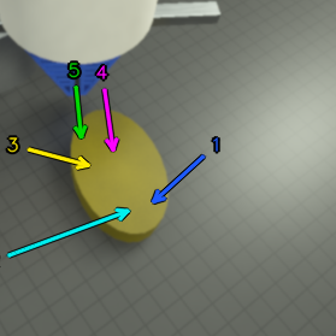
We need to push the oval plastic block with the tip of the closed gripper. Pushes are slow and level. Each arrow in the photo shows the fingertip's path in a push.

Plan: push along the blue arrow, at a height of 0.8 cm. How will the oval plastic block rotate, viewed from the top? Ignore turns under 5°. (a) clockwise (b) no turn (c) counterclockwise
a
